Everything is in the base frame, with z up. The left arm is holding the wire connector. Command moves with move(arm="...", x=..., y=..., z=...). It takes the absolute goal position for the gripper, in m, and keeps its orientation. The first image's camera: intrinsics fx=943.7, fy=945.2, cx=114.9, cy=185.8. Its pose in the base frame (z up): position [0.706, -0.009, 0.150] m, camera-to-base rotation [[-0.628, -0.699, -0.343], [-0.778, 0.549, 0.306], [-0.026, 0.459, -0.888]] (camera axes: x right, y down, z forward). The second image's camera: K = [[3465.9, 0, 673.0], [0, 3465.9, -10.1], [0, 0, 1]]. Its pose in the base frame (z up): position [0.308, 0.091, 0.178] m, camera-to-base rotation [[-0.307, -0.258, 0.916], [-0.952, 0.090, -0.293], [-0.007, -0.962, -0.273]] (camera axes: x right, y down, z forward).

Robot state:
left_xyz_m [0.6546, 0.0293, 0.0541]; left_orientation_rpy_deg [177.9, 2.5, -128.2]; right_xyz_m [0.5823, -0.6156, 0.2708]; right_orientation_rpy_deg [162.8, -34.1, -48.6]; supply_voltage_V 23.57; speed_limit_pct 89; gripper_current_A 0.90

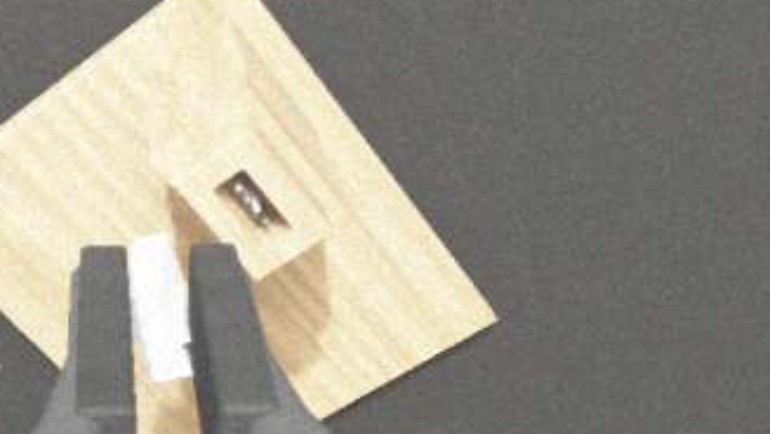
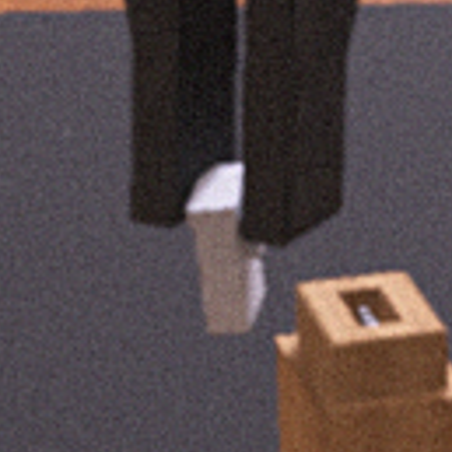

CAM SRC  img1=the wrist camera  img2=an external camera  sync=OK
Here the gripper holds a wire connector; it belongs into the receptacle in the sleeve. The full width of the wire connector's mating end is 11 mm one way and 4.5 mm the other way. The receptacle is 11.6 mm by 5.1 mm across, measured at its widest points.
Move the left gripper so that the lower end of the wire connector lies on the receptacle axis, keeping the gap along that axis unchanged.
move(arm="left", x=0.6540, y=0.0150, z=0.0541)
